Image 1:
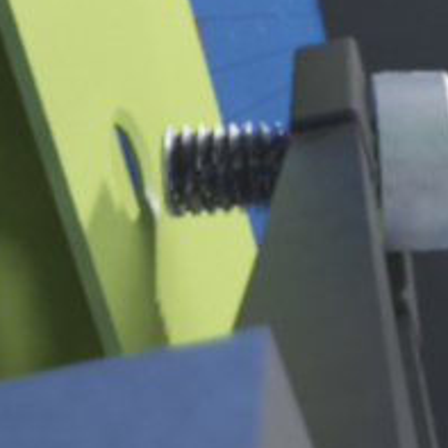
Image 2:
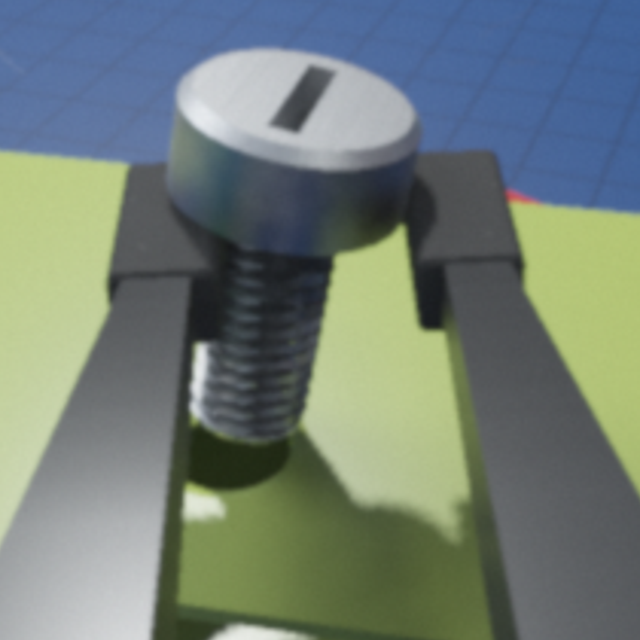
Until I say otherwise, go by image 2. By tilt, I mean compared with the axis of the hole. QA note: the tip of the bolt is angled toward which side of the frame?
Left
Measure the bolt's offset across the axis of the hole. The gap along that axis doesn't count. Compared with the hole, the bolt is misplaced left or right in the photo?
Right
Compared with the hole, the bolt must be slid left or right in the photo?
Left
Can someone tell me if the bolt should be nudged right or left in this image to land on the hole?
It should be nudged left.
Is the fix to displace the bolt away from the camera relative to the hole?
No
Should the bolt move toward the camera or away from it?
toward
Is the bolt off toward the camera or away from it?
away
